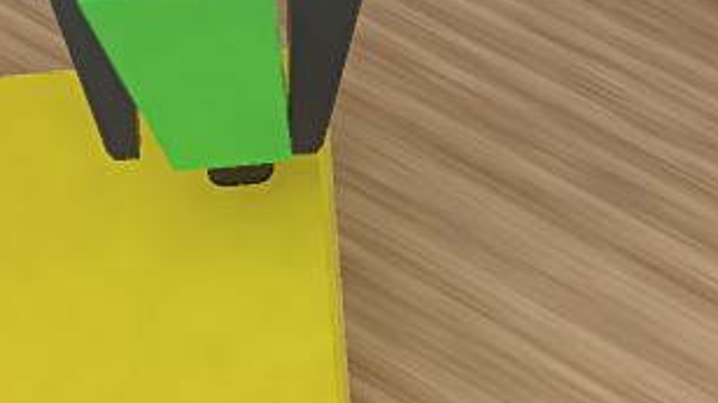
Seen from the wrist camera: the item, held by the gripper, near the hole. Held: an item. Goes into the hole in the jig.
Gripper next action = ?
It's lined up and straight, so push it straight in.
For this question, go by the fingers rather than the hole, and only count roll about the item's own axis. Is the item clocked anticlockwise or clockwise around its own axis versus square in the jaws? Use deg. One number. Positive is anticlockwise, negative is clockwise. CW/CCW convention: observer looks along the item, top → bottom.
0
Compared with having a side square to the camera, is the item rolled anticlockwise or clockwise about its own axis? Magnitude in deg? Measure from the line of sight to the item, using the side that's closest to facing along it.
13° clockwise
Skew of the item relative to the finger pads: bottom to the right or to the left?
Right
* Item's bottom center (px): (241, 167)
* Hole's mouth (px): (240, 168)
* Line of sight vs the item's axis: 27°
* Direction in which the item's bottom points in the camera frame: [0.06, 0.29, 0.96]
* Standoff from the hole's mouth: 0.2 mm
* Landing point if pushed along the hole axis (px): (241, 168)
